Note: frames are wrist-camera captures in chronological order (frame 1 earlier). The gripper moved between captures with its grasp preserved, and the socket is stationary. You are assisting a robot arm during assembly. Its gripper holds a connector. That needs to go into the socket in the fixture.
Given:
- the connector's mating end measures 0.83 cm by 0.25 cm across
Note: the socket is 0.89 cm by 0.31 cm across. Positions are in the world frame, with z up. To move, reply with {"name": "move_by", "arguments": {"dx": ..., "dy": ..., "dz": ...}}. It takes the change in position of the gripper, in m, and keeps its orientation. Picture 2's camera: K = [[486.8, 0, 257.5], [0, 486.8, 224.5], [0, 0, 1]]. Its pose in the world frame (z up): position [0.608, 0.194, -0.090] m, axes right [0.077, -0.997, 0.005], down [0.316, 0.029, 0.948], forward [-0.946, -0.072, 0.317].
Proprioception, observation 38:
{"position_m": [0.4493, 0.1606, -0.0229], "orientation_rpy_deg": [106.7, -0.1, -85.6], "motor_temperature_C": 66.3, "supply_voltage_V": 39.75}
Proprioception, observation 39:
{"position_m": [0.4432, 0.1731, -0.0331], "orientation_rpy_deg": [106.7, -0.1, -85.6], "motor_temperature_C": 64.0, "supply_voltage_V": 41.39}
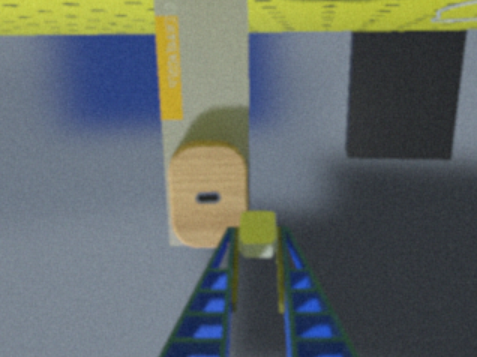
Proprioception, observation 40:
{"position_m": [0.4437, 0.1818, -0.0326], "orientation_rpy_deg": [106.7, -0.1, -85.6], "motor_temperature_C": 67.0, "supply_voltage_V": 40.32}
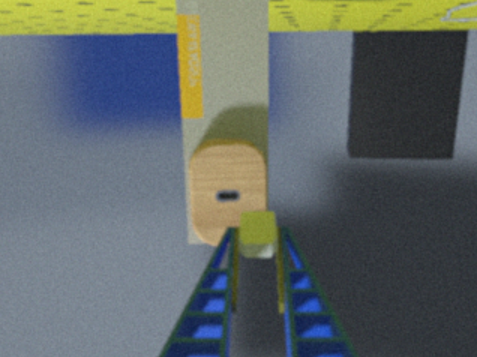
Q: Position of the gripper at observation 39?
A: [0.4432, 0.1731, -0.0331]
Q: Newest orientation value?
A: [106.7, -0.1, -85.6]
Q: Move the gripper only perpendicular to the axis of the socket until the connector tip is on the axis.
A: {"name": "move_by", "arguments": {"dx": 0.0006, "dy": 0.0092, "dz": 0.0001}}
